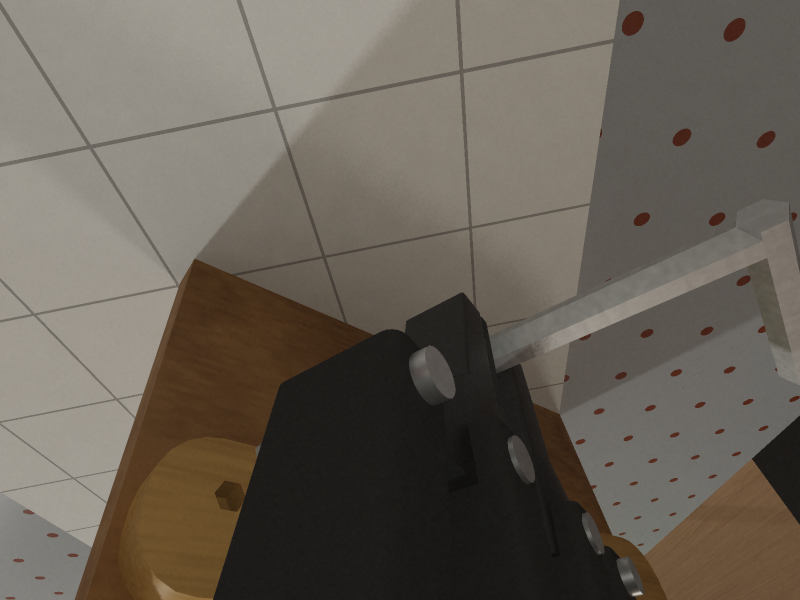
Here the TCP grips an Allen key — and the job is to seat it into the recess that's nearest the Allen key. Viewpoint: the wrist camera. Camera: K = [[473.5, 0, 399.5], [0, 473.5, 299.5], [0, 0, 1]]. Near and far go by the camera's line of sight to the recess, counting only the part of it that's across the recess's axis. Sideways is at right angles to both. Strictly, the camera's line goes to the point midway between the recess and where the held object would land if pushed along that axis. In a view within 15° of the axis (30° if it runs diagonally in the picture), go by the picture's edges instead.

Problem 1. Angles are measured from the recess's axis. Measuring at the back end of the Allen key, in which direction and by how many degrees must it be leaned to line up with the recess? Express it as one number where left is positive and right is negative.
+17°
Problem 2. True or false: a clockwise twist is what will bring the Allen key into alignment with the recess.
False
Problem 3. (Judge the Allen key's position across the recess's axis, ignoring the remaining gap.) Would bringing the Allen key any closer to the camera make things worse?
No
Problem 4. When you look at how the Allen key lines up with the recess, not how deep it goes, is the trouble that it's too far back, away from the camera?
Yes
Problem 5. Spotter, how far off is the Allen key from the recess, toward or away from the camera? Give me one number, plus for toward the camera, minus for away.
-2.9 mm
